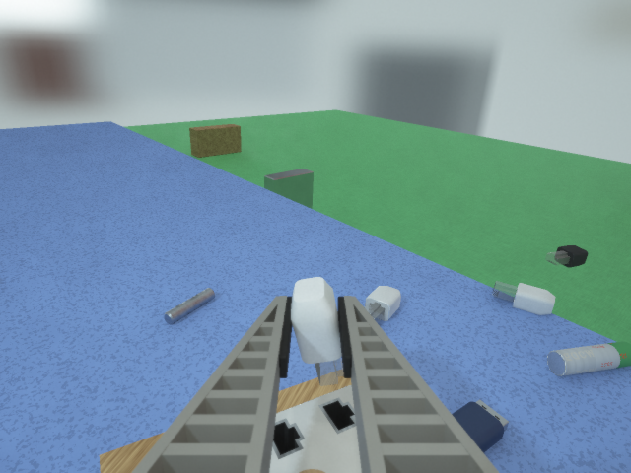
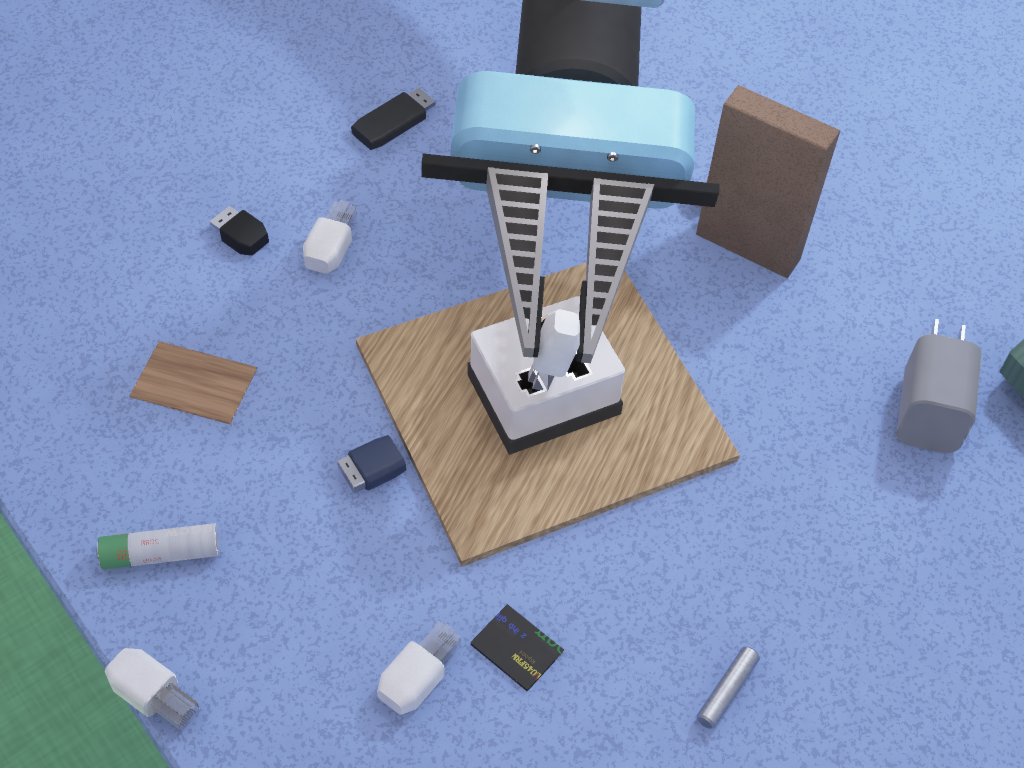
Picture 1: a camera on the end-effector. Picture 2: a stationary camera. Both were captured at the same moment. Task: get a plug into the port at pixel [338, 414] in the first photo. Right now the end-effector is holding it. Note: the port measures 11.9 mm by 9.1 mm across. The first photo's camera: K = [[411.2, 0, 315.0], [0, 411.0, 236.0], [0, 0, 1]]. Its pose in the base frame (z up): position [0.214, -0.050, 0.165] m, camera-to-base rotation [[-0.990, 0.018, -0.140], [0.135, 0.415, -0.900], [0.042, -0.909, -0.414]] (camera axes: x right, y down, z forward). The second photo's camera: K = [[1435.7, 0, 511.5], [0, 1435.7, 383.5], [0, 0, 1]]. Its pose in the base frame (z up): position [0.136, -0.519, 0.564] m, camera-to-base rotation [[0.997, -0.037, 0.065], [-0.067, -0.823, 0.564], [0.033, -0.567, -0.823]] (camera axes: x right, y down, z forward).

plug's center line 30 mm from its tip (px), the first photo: (314, 311)
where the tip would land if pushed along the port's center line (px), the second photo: (539, 396)
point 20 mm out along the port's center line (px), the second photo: (533, 355)
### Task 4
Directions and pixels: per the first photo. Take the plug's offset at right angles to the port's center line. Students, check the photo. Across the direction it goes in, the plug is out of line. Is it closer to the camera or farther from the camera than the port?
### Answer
Farther
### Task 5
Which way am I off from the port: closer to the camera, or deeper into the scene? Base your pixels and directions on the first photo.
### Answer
Deeper into the scene.
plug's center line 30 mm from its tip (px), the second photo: (560, 337)
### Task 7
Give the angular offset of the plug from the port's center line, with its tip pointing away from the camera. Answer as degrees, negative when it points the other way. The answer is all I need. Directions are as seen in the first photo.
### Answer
6
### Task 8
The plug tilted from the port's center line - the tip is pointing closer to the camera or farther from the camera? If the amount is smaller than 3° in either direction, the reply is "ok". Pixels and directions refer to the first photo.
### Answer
farther
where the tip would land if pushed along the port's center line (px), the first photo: (327, 398)
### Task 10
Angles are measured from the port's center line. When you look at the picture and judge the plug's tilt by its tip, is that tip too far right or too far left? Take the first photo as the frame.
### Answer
The tip is too far right.
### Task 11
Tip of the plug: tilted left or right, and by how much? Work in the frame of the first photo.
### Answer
Right by 12°
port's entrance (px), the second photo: (531, 381)
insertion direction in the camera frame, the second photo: [-0.03, 0.57, 0.82]
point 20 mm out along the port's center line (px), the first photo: (342, 373)
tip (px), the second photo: (540, 380)
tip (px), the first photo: (329, 373)
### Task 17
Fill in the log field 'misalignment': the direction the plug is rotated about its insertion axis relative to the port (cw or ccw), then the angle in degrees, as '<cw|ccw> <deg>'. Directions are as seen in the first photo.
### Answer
cw 28
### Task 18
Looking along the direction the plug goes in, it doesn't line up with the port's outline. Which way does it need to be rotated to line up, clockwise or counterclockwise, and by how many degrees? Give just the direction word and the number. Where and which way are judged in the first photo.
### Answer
counterclockwise 28
